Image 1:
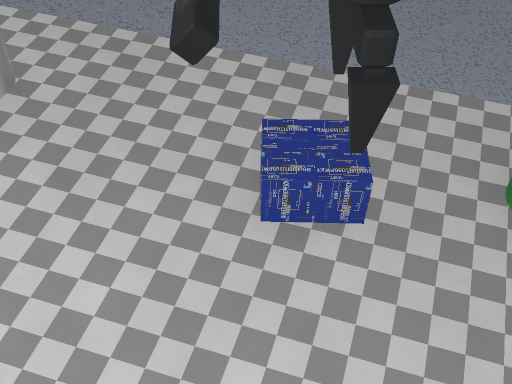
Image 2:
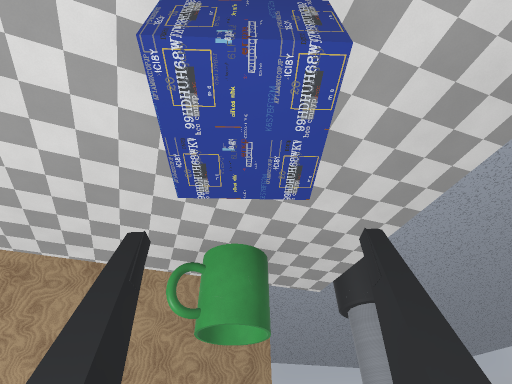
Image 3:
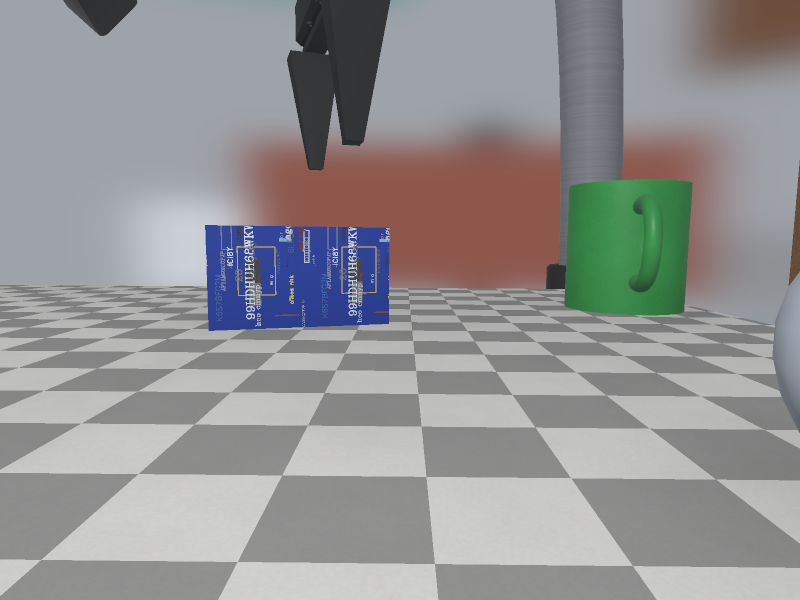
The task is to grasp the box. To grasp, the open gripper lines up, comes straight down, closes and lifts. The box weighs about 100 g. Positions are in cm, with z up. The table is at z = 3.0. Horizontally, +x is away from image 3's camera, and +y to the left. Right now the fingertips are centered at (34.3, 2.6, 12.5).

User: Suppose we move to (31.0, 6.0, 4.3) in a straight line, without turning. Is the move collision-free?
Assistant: No.
